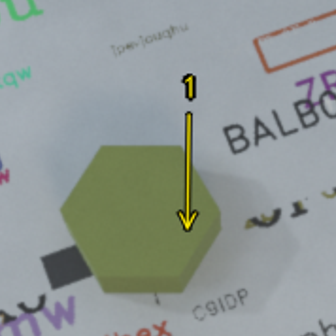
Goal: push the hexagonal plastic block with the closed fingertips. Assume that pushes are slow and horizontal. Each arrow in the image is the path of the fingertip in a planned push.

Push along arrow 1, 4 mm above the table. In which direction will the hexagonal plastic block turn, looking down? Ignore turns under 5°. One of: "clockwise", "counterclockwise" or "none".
clockwise
